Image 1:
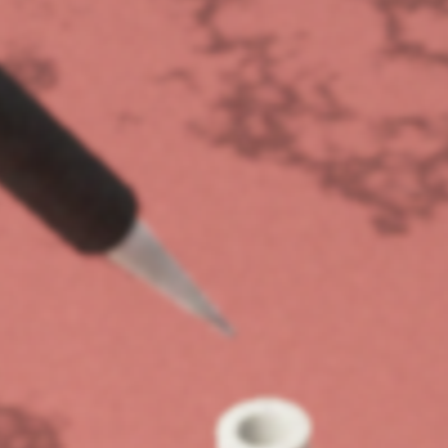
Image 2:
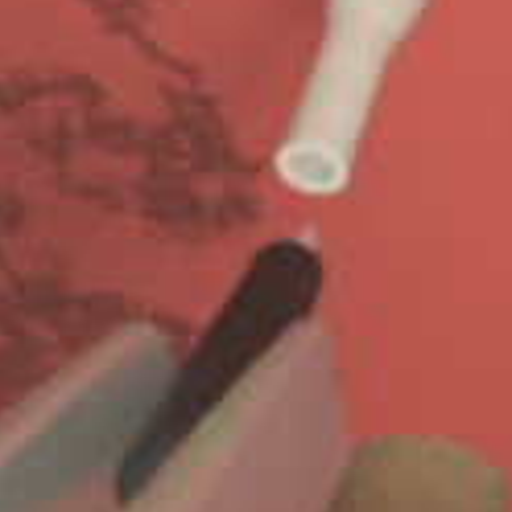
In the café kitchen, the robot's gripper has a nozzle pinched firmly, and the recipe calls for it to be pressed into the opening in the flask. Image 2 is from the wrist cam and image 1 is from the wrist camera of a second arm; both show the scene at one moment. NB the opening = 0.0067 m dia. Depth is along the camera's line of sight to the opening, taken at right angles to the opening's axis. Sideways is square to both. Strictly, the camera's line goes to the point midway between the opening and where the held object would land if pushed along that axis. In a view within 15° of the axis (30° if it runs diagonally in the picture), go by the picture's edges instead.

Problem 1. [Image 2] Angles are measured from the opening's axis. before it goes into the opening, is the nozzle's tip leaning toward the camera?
no
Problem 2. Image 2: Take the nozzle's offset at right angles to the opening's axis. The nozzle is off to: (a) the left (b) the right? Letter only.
b
